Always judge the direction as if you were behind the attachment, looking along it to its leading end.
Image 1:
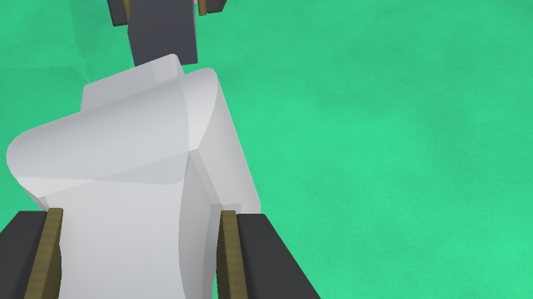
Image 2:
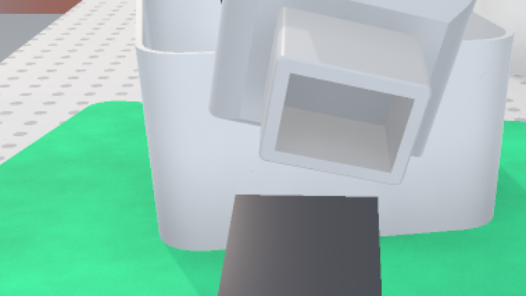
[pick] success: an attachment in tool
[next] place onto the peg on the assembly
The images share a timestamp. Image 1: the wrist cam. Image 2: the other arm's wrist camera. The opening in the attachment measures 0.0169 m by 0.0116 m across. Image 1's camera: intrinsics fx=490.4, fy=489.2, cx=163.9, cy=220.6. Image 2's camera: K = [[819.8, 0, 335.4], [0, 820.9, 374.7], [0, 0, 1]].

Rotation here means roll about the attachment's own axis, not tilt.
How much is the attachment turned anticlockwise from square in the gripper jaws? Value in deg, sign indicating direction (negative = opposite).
+21
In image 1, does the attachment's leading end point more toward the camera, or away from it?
Away
